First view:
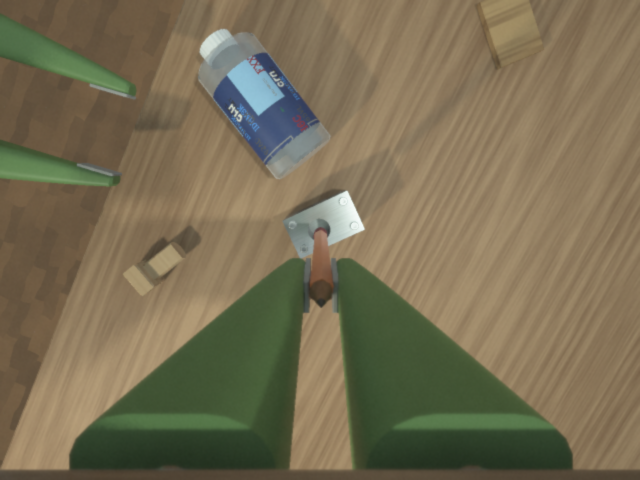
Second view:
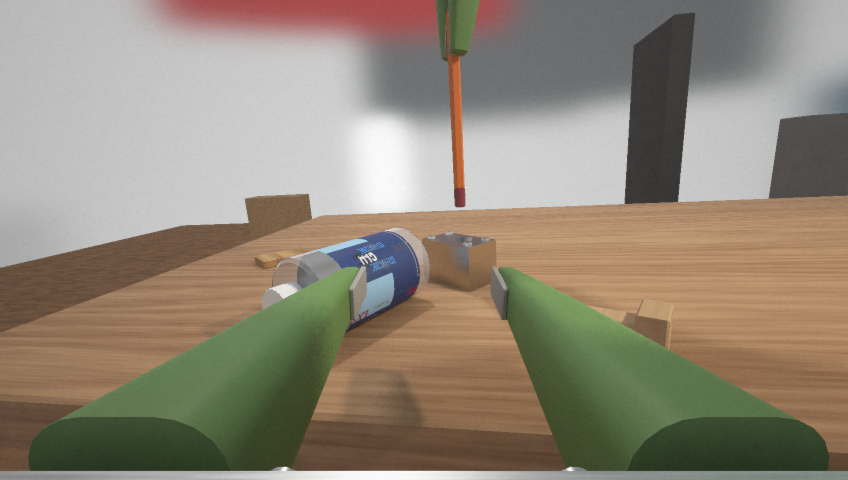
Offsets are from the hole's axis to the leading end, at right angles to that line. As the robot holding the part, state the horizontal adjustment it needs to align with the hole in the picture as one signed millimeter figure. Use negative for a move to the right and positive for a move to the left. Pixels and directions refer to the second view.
-1.3 mm

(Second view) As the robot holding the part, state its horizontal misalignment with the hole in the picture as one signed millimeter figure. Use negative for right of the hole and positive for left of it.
+1.3 mm

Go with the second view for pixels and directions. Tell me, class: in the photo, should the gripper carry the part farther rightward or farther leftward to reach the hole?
It should carry it farther rightward.
